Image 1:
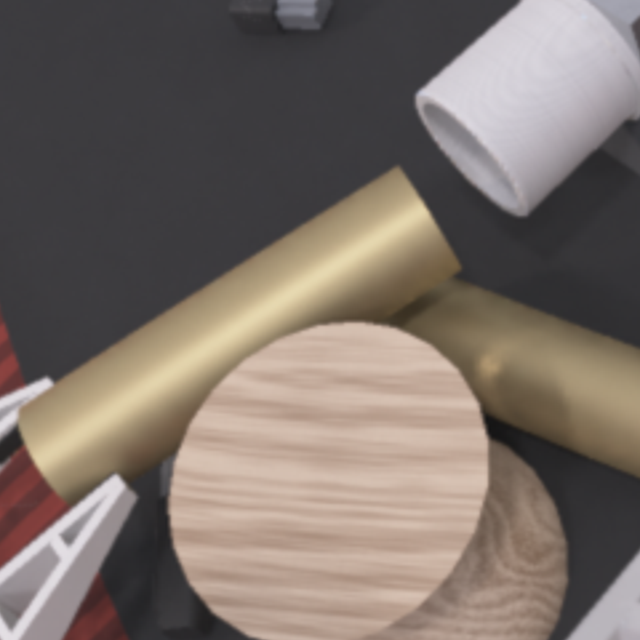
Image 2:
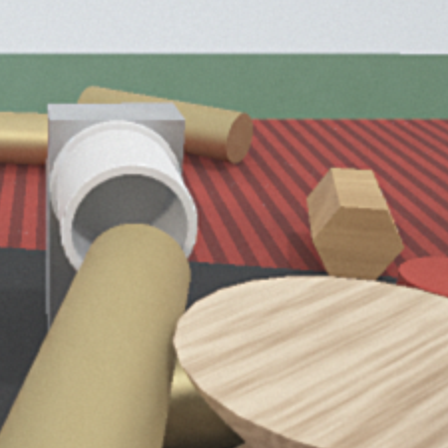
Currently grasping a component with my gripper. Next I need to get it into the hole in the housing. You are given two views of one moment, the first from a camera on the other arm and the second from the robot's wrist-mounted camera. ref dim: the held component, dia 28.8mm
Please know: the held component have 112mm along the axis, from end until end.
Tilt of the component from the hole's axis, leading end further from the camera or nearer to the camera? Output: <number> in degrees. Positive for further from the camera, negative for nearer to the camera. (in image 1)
-9
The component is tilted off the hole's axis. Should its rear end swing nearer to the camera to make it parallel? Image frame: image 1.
Yes
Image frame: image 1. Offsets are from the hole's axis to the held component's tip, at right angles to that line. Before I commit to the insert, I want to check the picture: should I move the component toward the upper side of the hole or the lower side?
Move it toward the upper side in the picture.
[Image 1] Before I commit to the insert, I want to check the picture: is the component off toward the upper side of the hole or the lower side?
It's off toward the lower side in the picture.
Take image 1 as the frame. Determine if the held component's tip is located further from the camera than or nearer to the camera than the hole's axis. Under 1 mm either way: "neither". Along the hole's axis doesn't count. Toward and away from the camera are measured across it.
Further
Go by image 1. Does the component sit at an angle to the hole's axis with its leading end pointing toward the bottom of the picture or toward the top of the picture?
Down
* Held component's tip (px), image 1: [429, 217]
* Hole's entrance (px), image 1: [470, 156]
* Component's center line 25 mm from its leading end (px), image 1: [343, 272]
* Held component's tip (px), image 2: [135, 274]
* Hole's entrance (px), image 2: [129, 230]
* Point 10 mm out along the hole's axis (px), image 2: [133, 243]
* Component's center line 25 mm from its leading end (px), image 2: [123, 313]
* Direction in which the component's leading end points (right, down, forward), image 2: [0.22, -0.39, 0.89]
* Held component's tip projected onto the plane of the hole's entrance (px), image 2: [128, 251]
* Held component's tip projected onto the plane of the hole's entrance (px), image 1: [478, 172]
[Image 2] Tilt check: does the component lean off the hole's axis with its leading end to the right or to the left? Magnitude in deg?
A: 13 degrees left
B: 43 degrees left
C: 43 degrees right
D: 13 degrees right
D
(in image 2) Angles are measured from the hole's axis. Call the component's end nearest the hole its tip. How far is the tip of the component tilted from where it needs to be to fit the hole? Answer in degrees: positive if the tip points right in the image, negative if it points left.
+13°
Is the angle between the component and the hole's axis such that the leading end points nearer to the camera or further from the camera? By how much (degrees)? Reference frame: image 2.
Further, 5 degrees
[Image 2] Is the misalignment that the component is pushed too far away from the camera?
Yes
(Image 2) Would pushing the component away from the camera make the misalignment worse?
Yes
